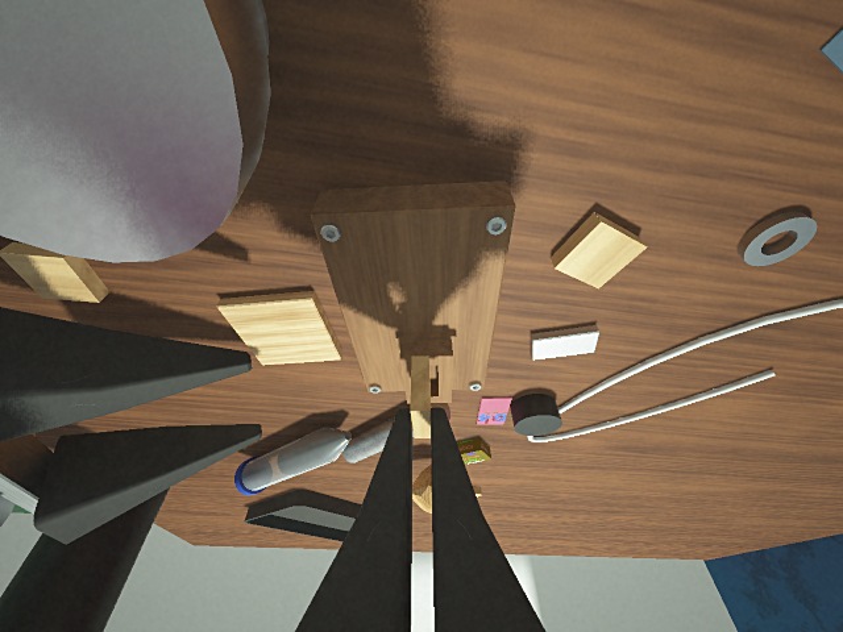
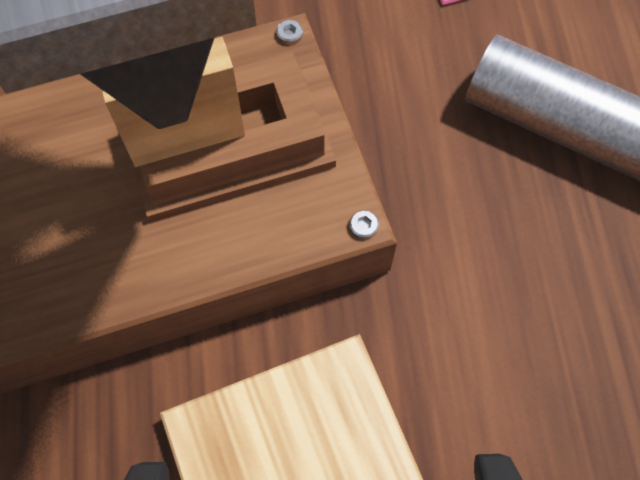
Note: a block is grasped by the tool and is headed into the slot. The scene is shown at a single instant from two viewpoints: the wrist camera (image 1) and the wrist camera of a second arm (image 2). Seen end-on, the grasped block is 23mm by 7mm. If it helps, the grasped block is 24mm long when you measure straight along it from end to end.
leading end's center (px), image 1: (421, 372)
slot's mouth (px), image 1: (428, 382)
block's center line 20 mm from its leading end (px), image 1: (421, 415)
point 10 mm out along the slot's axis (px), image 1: (428, 402)
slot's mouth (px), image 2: (221, 116)
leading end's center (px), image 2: (186, 137)
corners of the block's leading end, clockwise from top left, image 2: (127, 138), (235, 108), (245, 135), (135, 167)
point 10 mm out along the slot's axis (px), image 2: (215, 89)
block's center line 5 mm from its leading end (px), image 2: (182, 124)
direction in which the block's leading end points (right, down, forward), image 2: [0.00, 0.38, 0.93]
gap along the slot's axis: 0.2 mm
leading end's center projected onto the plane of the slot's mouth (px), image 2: (186, 137)
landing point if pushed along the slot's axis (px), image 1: (421, 371)
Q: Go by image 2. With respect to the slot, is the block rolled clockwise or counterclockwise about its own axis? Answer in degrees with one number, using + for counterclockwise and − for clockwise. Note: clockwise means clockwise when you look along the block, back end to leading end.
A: 0
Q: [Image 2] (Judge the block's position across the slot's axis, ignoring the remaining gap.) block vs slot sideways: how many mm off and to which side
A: 8.1 mm, left
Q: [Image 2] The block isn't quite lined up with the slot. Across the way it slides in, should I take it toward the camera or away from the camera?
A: away
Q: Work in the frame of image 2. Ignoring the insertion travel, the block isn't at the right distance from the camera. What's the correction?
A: Move it farther from the camera.
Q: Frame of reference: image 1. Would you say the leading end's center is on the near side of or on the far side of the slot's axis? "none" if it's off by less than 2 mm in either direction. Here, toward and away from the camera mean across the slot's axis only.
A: near side
